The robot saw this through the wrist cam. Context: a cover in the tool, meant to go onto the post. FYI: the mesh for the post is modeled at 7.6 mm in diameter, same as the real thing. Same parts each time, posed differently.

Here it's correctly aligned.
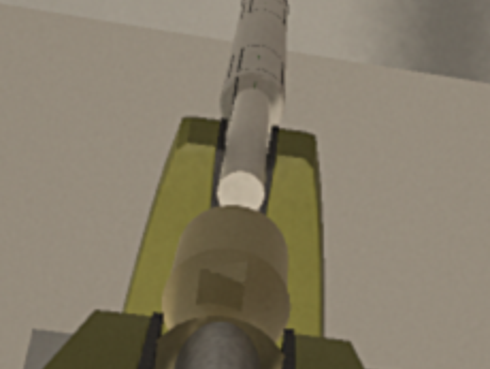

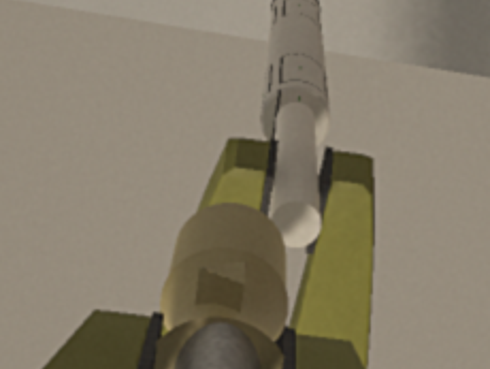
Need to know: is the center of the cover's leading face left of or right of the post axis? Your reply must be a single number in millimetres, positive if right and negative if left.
-9
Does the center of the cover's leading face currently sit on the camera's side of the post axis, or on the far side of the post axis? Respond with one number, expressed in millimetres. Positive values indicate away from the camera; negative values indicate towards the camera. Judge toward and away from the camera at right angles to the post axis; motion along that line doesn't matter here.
1
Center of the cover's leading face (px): (230, 253)
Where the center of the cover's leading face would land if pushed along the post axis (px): (233, 229)
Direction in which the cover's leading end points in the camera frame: [-0.02, -0.41, 0.91]

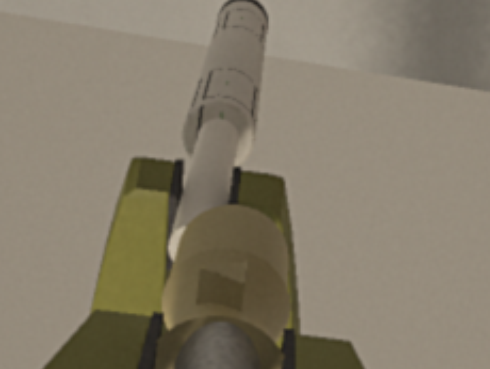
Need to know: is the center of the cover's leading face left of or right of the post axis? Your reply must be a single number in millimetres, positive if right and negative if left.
6
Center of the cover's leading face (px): (232, 255)
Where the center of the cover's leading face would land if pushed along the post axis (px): (233, 253)
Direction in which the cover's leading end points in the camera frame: [-0.01, -0.40, 0.92]

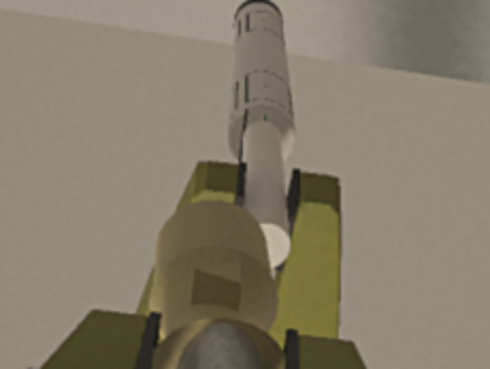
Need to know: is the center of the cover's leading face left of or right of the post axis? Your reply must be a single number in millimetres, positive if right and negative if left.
-8
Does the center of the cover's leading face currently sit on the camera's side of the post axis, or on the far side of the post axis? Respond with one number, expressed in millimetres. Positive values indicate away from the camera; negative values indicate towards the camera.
-4
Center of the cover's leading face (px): (211, 250)
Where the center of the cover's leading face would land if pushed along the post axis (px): (214, 218)
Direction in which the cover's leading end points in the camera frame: [-0.10, -0.42, 0.90]

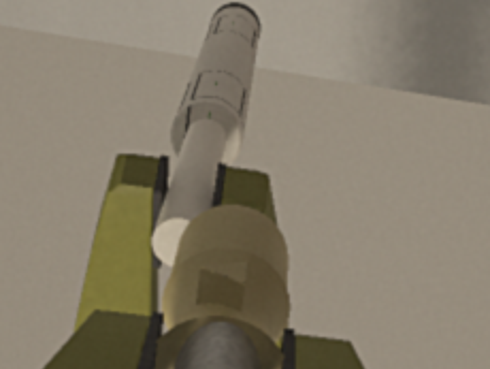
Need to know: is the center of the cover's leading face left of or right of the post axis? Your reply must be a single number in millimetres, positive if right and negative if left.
8
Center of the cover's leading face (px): (232, 255)
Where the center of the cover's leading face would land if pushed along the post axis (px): (233, 251)
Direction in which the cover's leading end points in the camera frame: [-0.01, -0.40, 0.92]

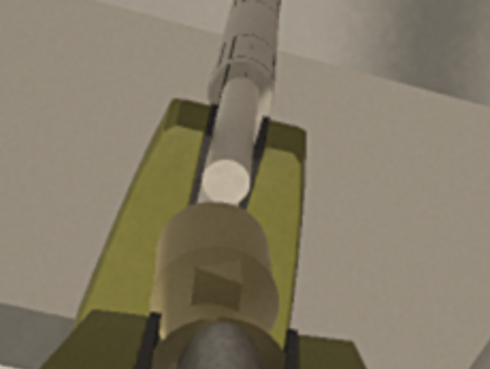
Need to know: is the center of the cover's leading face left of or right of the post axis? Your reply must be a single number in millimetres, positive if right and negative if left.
0
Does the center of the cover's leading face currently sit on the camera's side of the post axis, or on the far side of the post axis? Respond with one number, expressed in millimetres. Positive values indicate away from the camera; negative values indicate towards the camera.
3
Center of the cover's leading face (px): (213, 251)
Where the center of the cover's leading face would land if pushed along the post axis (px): (222, 196)
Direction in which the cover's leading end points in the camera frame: [-0.09, -0.41, 0.90]

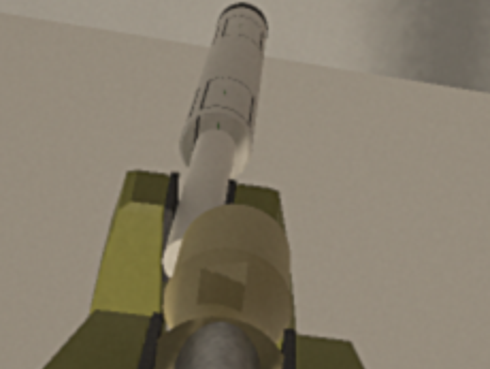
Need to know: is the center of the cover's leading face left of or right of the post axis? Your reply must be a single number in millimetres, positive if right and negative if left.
6
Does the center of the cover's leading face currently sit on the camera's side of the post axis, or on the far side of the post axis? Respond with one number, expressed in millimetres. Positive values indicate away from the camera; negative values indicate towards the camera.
-3
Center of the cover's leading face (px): (235, 255)
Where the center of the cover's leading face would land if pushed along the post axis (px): (235, 253)
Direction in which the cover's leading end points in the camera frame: [0.00, -0.40, 0.92]

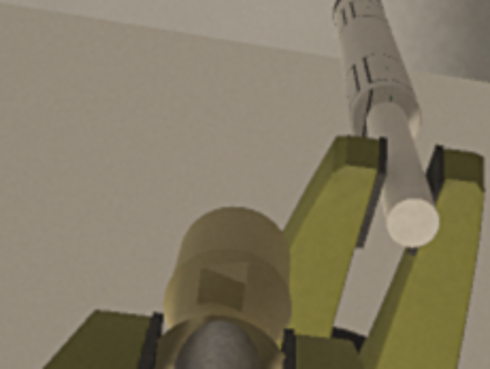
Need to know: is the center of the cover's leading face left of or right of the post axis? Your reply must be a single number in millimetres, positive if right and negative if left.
-26
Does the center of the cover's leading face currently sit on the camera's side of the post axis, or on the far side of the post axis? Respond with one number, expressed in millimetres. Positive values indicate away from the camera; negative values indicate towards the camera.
2
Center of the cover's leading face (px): (235, 257)
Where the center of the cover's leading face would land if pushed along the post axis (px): (237, 244)
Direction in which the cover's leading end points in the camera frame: [0.00, -0.39, 0.92]
